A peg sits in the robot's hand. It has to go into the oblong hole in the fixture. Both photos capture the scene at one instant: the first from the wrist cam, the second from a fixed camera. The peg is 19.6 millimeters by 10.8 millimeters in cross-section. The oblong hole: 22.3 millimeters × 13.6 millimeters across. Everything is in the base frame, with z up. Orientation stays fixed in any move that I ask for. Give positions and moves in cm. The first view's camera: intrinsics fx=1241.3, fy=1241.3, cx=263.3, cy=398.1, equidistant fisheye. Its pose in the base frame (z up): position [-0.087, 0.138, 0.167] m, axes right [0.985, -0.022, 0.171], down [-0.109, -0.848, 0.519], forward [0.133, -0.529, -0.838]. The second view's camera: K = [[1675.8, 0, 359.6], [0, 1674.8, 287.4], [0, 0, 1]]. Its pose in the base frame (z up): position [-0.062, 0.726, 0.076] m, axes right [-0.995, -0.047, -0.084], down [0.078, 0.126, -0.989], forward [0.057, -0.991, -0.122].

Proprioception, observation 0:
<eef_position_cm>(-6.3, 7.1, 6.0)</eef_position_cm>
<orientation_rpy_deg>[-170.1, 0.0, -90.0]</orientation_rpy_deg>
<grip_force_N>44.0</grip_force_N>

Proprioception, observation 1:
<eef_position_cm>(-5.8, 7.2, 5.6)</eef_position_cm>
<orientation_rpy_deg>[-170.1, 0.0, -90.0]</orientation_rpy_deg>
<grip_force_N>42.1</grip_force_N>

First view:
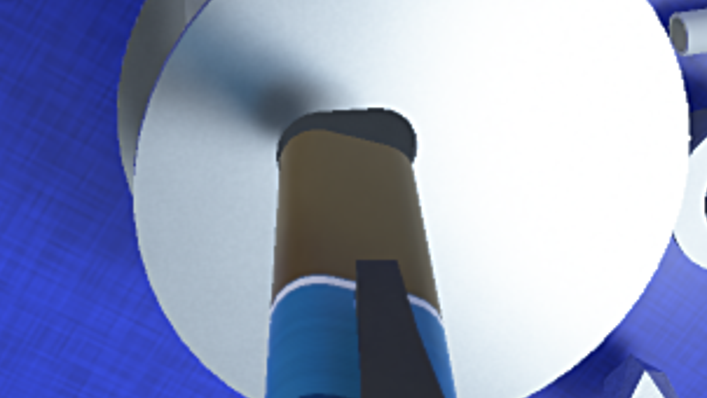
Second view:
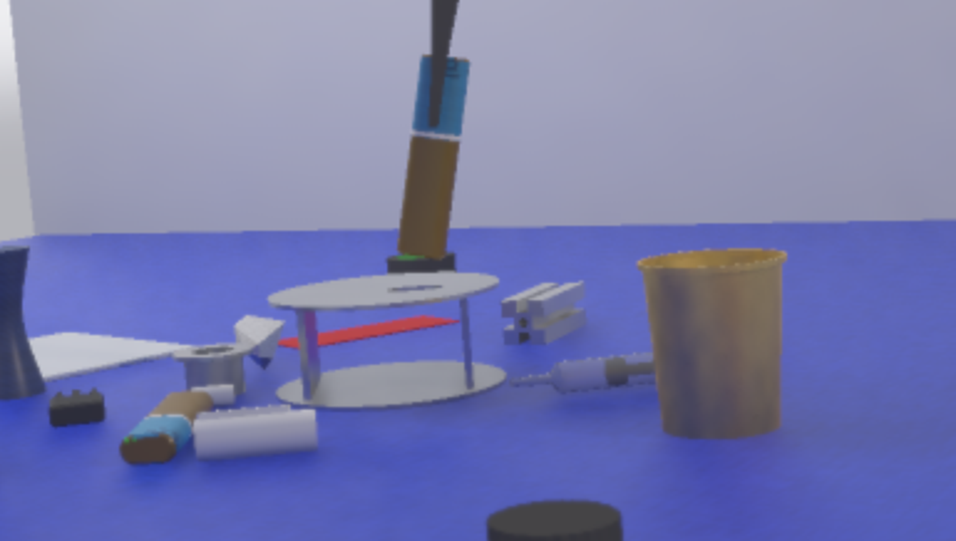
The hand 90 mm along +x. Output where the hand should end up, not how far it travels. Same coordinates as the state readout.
(3.2, 7.2, 5.6)
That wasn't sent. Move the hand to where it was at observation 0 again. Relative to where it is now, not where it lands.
(-0.5, -0.1, 0.4)
